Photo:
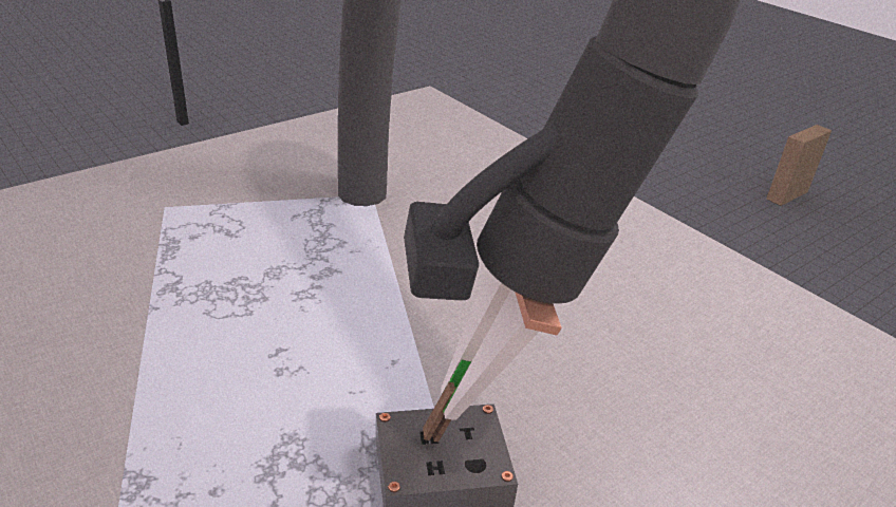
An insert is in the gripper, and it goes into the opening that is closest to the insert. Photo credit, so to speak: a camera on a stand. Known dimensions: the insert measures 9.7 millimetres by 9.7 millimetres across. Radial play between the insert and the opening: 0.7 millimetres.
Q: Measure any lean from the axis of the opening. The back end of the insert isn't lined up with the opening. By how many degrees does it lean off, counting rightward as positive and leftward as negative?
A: +19°
